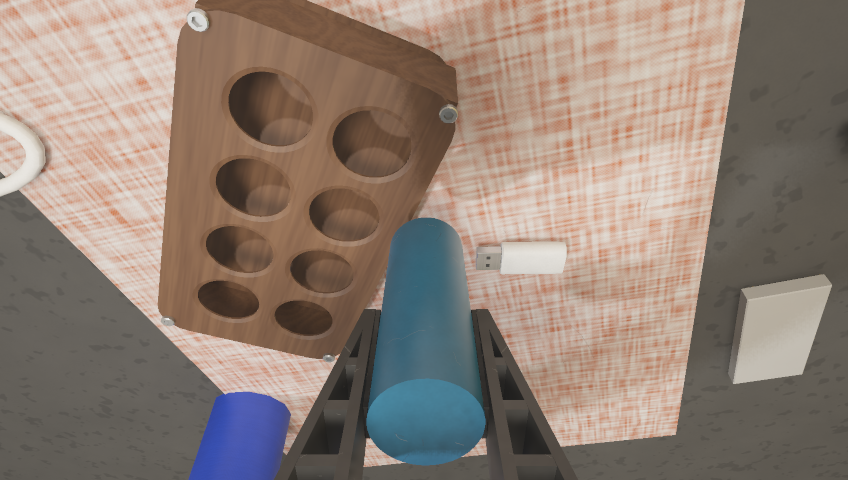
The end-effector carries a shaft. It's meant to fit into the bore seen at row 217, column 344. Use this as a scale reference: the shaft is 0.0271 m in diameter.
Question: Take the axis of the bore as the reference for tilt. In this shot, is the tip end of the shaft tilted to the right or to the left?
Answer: It's tilted to the right.
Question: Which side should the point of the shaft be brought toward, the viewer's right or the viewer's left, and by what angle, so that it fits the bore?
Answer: The viewer's left, 2°
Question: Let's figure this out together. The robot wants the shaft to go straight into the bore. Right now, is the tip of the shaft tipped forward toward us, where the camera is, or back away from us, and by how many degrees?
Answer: Back away from us, 16 degrees.
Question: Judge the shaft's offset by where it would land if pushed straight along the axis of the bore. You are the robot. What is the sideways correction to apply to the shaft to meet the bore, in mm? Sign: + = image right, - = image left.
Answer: -32.5 mm
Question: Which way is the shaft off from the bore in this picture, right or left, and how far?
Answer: Right, 32.5 mm
